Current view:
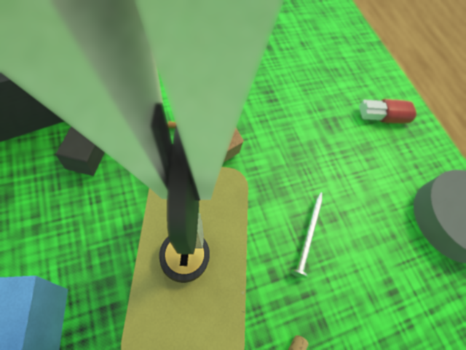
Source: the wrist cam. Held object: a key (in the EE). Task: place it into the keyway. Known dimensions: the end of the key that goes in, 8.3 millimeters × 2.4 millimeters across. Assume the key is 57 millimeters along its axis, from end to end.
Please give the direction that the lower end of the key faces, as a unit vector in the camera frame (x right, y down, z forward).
[-0.03, 0.43, 0.90]

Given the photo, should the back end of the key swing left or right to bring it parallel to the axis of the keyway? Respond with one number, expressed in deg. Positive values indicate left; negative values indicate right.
-8

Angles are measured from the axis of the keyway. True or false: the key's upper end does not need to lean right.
false

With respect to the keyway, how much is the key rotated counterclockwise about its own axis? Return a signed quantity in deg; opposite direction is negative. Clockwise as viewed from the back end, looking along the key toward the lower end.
2

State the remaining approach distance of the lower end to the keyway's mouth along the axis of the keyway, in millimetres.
Can't tell exactly from nearly end-on: roughly 8 to 21 mm. A side view would help.

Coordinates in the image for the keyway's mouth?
[184, 254]

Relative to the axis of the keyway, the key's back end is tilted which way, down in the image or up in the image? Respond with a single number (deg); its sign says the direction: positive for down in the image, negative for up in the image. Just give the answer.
1

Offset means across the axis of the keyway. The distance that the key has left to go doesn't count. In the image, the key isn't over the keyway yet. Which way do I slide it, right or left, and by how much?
Left, 4.8 mm

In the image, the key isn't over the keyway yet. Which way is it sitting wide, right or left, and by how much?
Right, 4.8 mm

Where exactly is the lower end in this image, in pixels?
[200, 238]

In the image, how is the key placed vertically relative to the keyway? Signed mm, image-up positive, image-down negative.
+3.0 mm

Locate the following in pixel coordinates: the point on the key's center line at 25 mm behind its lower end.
[194, 216]

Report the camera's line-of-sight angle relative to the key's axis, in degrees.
15

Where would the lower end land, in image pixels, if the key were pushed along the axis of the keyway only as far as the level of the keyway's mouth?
[198, 246]
